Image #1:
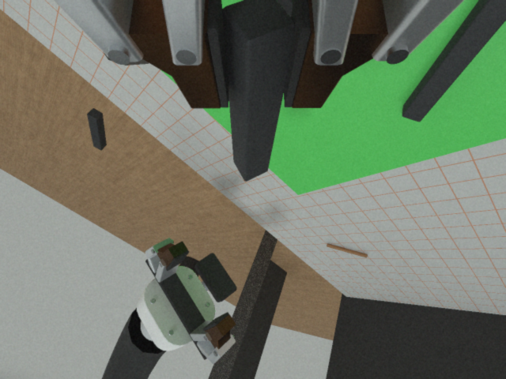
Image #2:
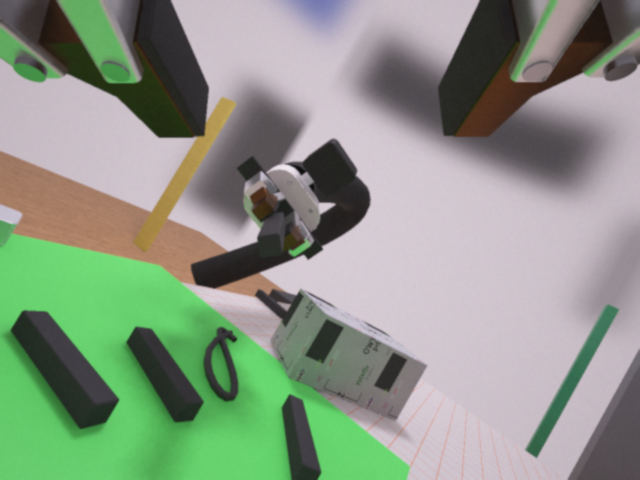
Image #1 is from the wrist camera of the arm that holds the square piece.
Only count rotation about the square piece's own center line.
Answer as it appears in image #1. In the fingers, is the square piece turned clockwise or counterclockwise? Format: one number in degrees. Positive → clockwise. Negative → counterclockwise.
-28
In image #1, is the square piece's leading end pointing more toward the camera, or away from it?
Away
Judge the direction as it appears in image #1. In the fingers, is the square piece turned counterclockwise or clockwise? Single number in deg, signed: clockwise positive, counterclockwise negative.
-28
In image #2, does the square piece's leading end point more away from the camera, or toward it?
Toward
